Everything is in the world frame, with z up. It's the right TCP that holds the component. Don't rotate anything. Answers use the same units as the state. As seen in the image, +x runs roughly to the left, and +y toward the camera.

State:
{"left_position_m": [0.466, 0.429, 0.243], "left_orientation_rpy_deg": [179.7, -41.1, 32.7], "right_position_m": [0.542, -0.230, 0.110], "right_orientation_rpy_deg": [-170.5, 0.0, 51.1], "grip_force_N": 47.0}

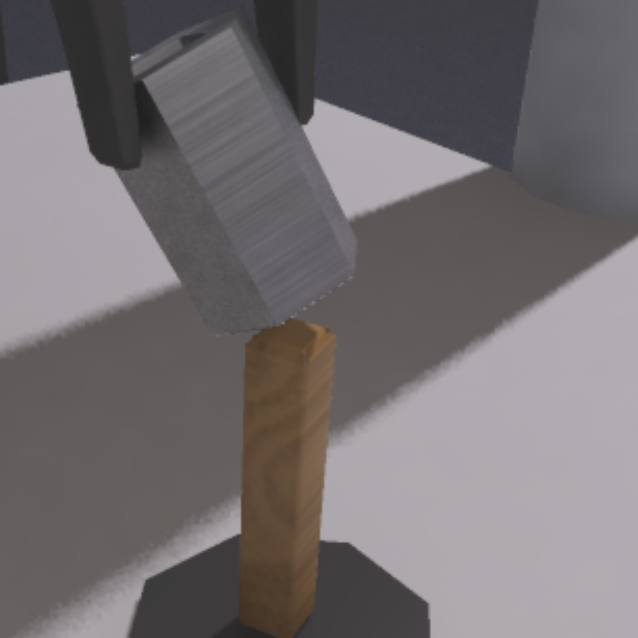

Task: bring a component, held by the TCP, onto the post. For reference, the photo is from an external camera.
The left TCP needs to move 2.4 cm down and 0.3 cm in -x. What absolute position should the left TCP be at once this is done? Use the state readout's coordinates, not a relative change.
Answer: [0.463, 0.429, 0.219]
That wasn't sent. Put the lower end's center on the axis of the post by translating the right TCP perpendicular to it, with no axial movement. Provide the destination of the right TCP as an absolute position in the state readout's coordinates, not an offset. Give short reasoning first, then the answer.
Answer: Now at [0.542, -0.230, 0.110]
Move by [-0.001, 0.001, 0.000]
x: 0.542 - 0.001 = 0.541
y: -0.230 + 0.001 = -0.229
z: 0.110 + 0.000 = 0.110
So: [0.541, -0.229, 0.110]
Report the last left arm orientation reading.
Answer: [179.7, -41.1, 32.7]
